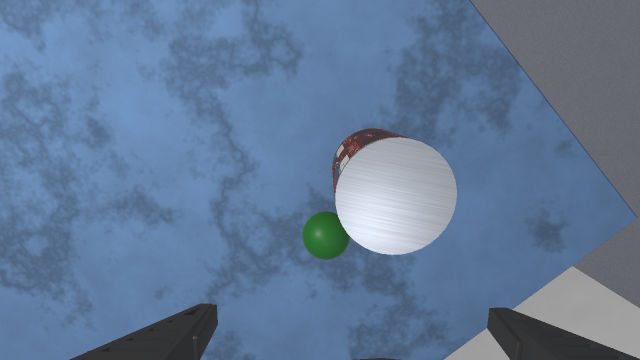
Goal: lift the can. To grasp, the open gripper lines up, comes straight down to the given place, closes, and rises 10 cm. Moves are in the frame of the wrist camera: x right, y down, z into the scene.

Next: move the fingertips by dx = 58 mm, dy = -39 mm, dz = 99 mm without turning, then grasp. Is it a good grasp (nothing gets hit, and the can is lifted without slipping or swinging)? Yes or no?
No

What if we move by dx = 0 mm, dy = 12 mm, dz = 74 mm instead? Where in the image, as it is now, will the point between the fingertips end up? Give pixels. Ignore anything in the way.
(339, 285)

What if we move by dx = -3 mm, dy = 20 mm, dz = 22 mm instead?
(340, 341)

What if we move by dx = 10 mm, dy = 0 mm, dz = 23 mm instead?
(369, 294)

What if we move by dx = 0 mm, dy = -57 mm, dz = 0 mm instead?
(351, 164)

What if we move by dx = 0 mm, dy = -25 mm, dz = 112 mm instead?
(336, 215)

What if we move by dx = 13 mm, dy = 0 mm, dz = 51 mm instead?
(367, 275)

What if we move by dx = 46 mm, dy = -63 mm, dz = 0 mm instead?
(473, 146)

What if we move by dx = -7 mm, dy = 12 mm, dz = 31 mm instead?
(329, 314)
